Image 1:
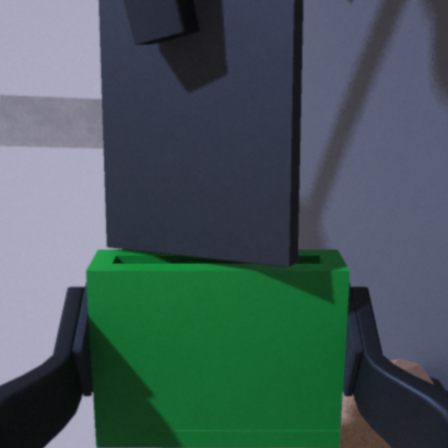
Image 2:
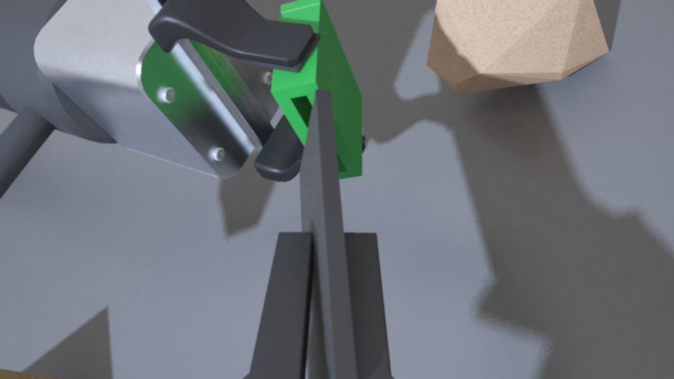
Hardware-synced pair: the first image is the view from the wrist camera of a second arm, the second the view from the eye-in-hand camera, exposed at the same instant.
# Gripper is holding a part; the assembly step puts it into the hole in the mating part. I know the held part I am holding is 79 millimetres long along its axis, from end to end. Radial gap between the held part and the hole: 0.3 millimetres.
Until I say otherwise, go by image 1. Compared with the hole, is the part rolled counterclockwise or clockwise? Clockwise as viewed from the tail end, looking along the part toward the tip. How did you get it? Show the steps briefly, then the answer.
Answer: Across its tip, its midline runs from (113, 245) to (293, 265)
Matched to the hole, that would run from (93, 255) to (300, 254)
So it's rolled about 28° clockwise
Answer: Clockwise
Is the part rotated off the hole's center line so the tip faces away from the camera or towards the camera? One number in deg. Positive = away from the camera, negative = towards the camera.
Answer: -6
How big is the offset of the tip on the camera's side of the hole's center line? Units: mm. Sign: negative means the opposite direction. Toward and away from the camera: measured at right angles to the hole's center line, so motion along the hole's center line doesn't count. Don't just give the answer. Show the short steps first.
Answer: Image 1: tip at (197, 255), hole at (217, 259)
Image 2: tip at (313, 134), hole at (321, 138)
Let g be the gap along the axis, d the offset away from image 1's camera, and s the offset to the right in image 1
s ≈ -3.9 mm
In image 1 it looks 0.8 mm out along the axis: 0.95 g + 0.31 d = 0.8
In image 2 it looks -2.4 mm across the axis (right is positive): 0.93 d + 0.37 s = -2.4
Solving: g = 1.2 mm, d = -1.0 mm
Answer: 1.0
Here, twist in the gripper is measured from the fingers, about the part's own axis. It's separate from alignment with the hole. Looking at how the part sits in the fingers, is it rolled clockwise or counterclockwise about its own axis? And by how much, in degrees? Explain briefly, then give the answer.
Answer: Across its tip, its midline runs from (113, 245) to (293, 265)
Square in the fingers, that would run from (102, 249) to (299, 261)
So it's rolled about 12° clockwise
Answer: Clockwise, 12°
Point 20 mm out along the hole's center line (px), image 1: (217, 154)
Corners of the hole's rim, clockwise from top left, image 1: (115, 255), (319, 255), (323, 263), (112, 263)
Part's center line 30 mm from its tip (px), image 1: (195, 91)
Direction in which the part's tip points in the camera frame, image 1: [0.00, 0.98, 0.19]
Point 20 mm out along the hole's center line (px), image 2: (318, 192)
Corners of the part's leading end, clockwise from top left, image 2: (315, 88), (330, 89), (312, 172), (299, 171)
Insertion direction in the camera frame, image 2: [0.03, -0.84, 0.54]
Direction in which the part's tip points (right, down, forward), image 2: [-0.07, -0.82, 0.57]
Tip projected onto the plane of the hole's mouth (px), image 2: (313, 131)
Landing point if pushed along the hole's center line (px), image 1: (197, 261)
